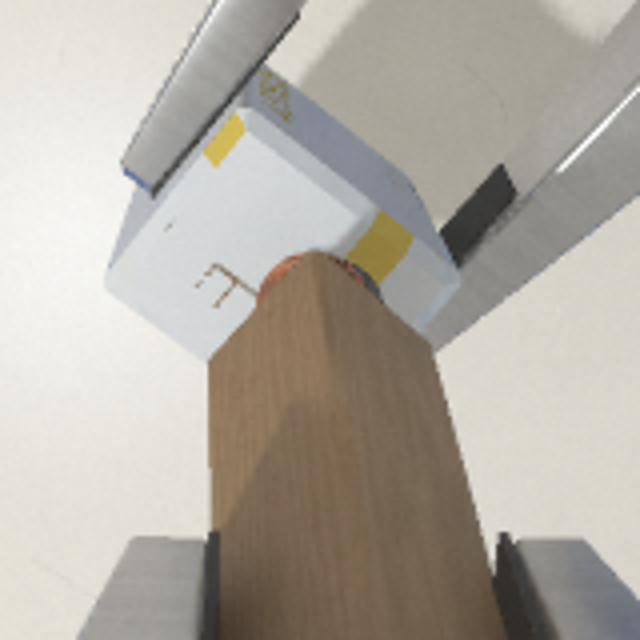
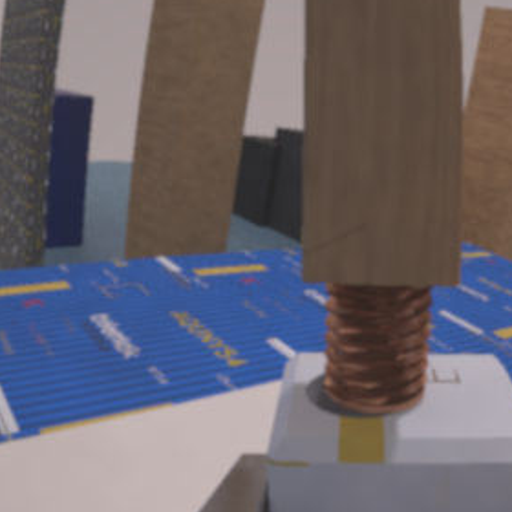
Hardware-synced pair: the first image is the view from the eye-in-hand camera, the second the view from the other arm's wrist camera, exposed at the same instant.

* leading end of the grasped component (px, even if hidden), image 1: (312, 304)
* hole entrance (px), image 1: (323, 315)
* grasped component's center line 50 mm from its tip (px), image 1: (335, 464)
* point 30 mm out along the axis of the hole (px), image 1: (338, 401)
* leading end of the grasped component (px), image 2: (375, 391)
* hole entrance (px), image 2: (360, 390)
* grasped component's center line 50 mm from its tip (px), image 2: (381, 51)
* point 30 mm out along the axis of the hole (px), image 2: (364, 196)
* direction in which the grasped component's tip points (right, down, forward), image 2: [0.02, 0.92, 0.38]
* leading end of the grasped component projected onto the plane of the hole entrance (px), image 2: (375, 391)
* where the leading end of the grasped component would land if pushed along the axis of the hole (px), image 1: (311, 303)

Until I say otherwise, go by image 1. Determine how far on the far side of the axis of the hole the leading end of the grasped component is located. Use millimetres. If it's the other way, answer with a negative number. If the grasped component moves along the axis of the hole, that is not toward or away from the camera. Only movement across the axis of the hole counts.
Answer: -2.0

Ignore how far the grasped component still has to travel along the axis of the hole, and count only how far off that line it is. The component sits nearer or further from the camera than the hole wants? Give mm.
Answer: Nearer, 2.0 mm.

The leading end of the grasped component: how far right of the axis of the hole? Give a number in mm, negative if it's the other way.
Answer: -1.4

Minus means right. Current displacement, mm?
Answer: 1.4 mm
